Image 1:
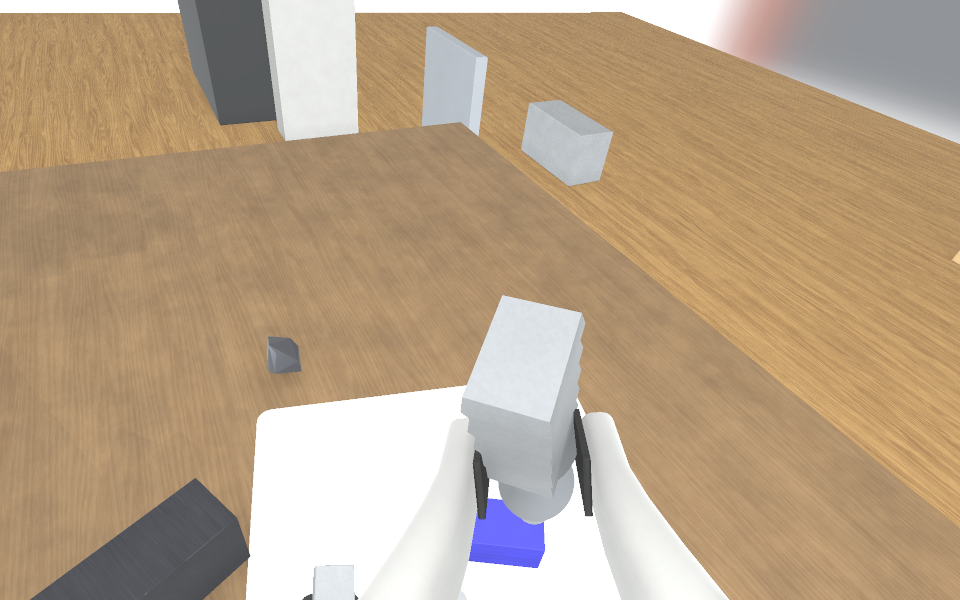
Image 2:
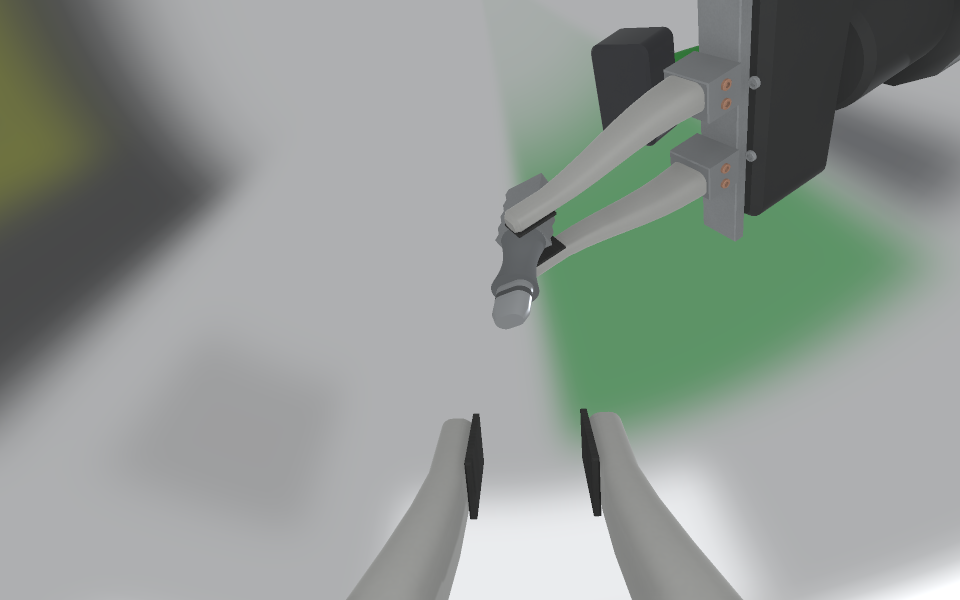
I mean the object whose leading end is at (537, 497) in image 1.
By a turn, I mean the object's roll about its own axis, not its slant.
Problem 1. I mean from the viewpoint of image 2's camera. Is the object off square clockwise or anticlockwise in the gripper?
anticlockwise
